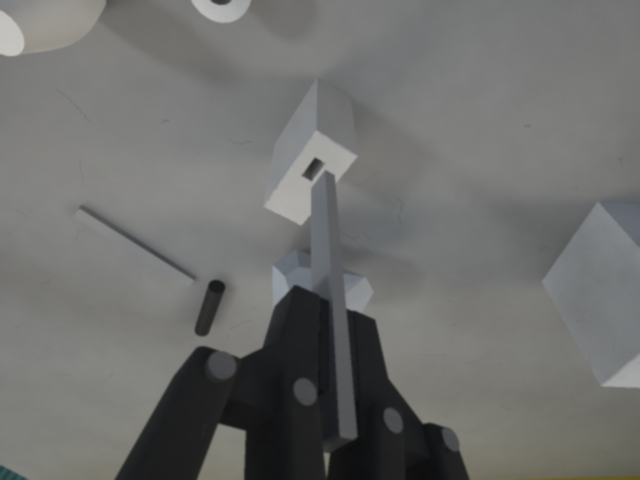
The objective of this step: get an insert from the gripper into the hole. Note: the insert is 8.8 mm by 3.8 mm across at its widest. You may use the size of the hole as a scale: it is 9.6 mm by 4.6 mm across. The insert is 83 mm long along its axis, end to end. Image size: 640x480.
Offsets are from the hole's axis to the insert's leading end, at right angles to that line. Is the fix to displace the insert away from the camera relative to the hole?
Yes
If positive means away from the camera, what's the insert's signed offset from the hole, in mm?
-6 mm
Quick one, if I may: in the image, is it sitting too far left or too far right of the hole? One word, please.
right
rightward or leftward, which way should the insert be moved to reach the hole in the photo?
leftward
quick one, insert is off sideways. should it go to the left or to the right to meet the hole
to the left
